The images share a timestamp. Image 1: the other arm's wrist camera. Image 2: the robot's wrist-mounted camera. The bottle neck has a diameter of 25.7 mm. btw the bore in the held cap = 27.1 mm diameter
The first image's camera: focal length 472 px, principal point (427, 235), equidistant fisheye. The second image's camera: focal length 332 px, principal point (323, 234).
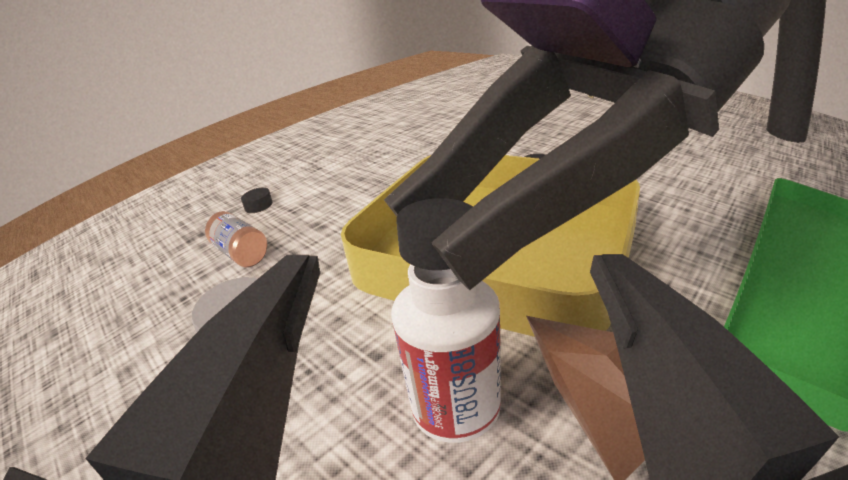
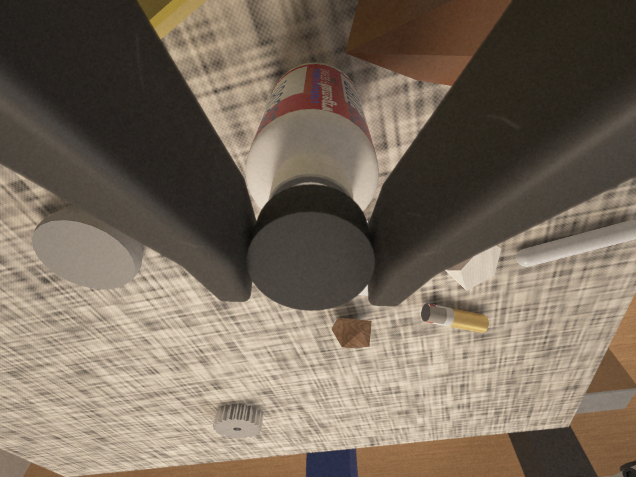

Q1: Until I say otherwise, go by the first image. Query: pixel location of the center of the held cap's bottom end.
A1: (439, 248)
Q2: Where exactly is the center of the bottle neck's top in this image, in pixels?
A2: (440, 267)
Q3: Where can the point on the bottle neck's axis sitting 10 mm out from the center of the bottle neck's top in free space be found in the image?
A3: (438, 246)
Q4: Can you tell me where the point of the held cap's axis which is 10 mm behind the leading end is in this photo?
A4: (438, 224)
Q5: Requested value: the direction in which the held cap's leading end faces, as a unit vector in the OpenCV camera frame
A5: [0.05, 0.86, 0.50]
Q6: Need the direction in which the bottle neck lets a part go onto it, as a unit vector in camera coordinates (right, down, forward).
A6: [0.11, 0.84, 0.53]
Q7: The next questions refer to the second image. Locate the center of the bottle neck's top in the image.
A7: (310, 214)
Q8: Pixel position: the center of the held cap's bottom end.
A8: (312, 234)
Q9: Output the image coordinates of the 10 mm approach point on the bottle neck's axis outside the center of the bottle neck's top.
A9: (309, 235)
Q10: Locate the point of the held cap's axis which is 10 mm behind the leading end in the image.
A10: (311, 257)
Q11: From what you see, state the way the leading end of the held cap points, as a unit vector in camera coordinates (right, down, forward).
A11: [-0.01, -0.57, 0.82]
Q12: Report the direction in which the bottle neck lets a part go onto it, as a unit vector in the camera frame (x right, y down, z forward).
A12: [0.00, -0.63, 0.78]
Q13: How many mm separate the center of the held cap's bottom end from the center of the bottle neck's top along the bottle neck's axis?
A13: 9.4 mm
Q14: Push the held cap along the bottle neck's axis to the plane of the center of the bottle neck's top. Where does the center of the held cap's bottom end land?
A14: (312, 214)
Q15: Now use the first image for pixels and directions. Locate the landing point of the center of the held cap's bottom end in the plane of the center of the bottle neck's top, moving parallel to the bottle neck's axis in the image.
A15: (441, 268)
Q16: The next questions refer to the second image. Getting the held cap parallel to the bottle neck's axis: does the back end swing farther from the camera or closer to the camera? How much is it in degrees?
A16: 4° farther
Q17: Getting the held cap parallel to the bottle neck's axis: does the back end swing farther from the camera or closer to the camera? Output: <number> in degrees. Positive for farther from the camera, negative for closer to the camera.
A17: 4
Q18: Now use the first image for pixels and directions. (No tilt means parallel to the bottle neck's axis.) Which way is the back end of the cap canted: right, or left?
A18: It's canted right.
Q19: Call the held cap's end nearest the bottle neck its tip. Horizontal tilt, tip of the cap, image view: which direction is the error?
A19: Left
